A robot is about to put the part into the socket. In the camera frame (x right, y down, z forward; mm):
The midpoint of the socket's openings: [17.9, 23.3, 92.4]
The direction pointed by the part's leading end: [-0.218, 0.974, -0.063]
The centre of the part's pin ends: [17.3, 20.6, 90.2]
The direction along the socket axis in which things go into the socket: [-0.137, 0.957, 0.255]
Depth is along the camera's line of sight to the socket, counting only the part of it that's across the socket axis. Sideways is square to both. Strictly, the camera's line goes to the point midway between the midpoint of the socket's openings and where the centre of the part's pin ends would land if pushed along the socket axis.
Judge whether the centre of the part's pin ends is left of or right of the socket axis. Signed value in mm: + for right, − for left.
-0.6

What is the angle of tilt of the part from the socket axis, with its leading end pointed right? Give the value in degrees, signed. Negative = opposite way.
0

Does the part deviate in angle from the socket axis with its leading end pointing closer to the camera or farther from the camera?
closer

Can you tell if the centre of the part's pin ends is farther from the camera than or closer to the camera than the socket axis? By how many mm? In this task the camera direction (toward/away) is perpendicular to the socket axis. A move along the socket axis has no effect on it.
closer, 1.7 mm
